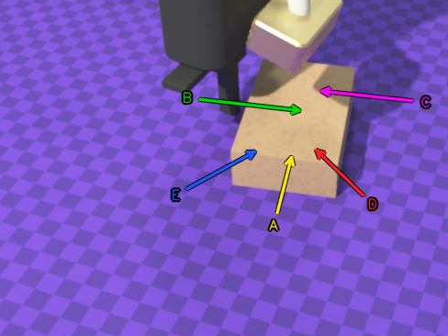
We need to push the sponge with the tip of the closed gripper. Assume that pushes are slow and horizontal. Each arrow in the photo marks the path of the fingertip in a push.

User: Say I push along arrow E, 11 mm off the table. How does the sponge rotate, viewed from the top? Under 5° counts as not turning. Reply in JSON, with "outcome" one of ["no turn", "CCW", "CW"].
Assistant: {"outcome": "CCW"}
